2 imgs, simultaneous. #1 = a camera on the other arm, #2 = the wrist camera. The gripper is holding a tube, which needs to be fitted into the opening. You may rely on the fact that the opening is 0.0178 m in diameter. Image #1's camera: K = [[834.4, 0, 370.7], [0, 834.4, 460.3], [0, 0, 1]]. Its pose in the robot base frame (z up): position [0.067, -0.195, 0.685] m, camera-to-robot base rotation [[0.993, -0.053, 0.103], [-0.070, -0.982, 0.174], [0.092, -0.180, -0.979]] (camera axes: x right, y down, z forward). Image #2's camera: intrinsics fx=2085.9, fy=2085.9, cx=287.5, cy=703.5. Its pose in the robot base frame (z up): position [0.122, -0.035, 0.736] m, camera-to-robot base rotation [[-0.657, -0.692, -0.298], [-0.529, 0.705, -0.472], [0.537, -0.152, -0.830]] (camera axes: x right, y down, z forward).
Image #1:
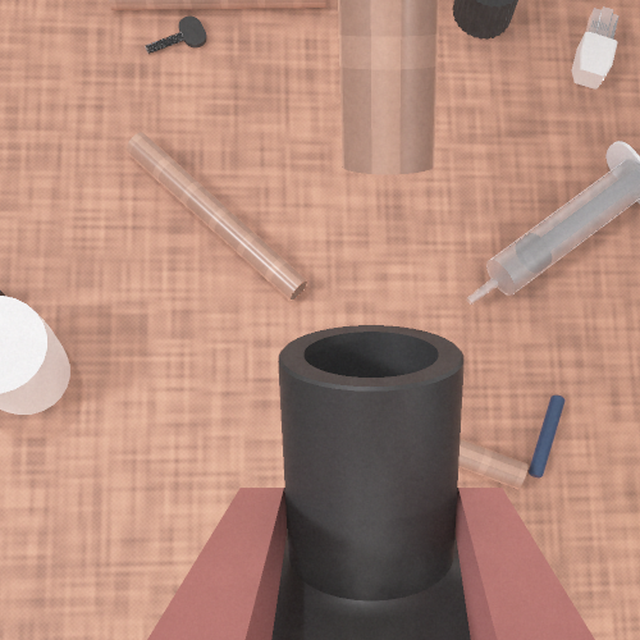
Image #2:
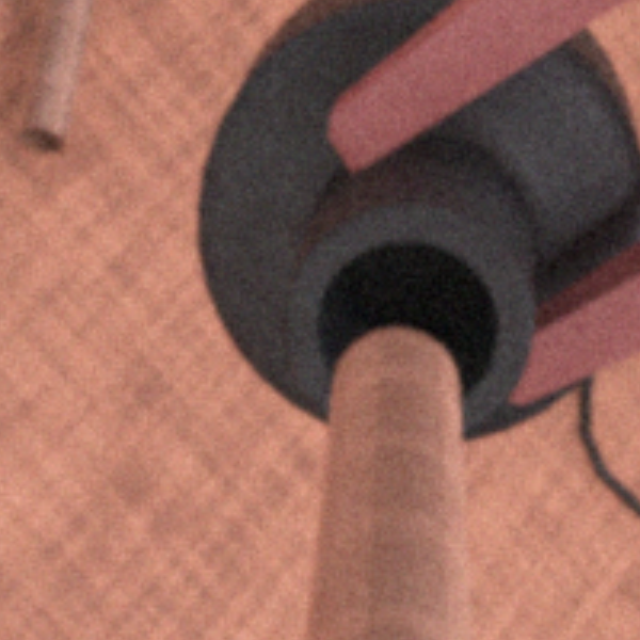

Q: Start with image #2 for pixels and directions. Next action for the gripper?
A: Tilt the tube's rear end 2° to the left, pivoting on its tip. Move the tube 2.4 mm away from the viewer. Then guide it straight in.
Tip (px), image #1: (388, 165)
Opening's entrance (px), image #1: (371, 353)
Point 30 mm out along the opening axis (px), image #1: (371, 105)
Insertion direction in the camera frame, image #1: [0.00, 0.89, 0.46]
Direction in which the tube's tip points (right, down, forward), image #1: [0.01, 0.87, 0.49]
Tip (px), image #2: (396, 389)
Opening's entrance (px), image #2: (406, 331)
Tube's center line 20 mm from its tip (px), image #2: (393, 471)
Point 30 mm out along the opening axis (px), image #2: (390, 442)
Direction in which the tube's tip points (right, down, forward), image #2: [0.06, -0.45, 0.89]
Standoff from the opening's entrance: 23.6 mm
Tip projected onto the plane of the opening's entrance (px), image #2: (408, 306)
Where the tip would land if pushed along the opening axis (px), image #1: (386, 356)
